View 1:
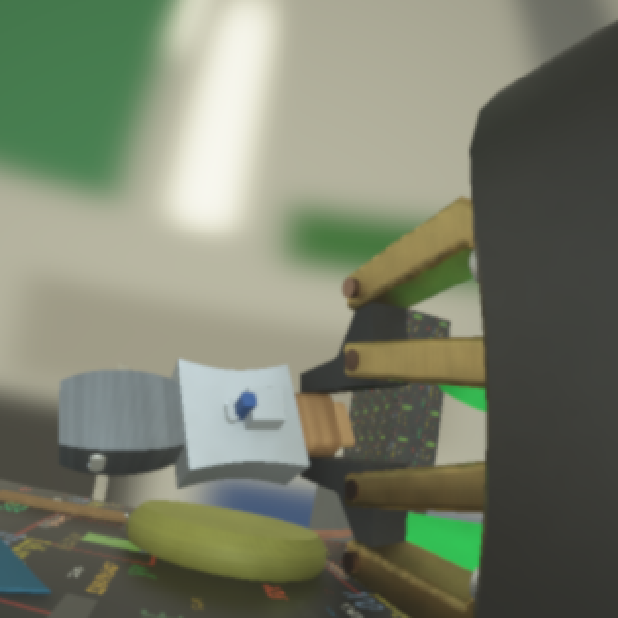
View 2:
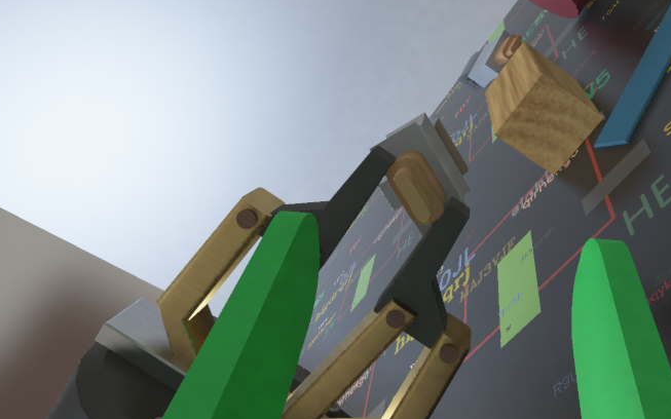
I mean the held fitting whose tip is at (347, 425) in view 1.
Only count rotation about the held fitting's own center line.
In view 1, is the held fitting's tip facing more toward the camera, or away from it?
Away

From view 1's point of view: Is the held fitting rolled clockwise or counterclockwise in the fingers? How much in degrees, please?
25° counterclockwise

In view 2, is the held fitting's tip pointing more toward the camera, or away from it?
Toward

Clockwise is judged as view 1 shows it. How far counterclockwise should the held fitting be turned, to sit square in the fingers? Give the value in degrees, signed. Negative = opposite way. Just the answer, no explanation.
-25
